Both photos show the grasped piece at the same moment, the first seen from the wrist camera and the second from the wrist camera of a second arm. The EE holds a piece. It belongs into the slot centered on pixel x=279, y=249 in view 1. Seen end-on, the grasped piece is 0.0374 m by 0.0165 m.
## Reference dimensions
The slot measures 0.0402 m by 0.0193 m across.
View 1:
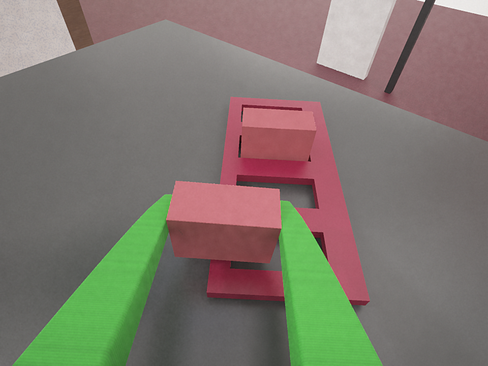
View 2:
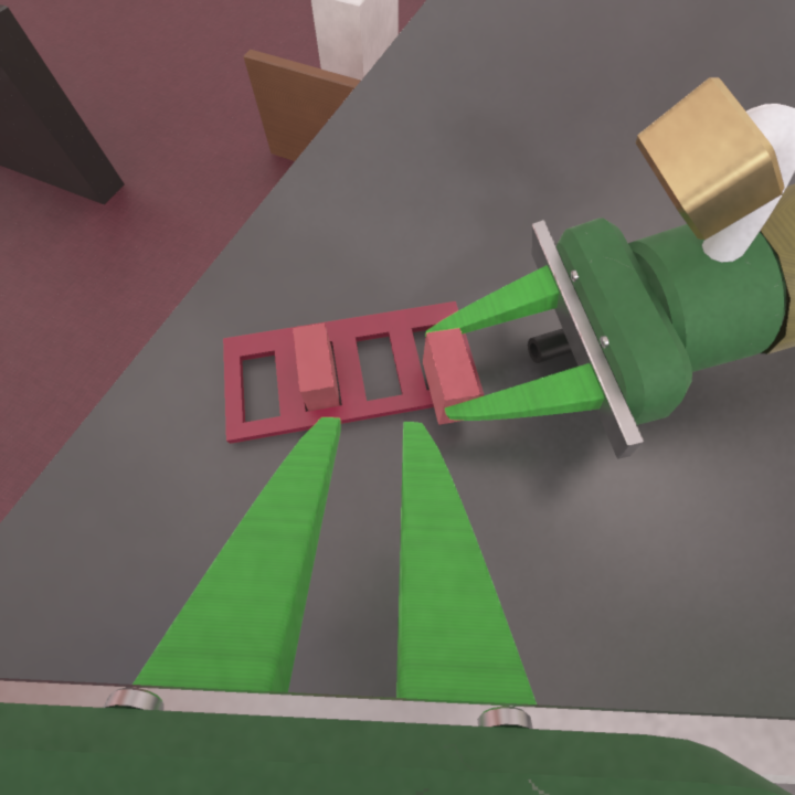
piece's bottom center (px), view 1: (224, 241)
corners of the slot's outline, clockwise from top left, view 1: (232, 227), (323, 232), (330, 273), (229, 268)
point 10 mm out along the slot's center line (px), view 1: (282, 236)
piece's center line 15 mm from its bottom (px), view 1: (225, 222)
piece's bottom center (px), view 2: (445, 389)
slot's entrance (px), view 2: (435, 355)
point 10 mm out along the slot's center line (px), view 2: (437, 345)
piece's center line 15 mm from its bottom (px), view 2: (449, 375)
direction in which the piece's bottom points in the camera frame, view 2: [-0.02, 0.46, 0.89]
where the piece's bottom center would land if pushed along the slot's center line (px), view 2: (445, 392)
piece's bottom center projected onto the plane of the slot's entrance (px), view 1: (224, 245)

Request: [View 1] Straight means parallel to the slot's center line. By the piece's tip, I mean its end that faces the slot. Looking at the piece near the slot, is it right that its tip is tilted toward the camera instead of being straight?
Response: No

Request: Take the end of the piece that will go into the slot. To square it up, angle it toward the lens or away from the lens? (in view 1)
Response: Toward the lens
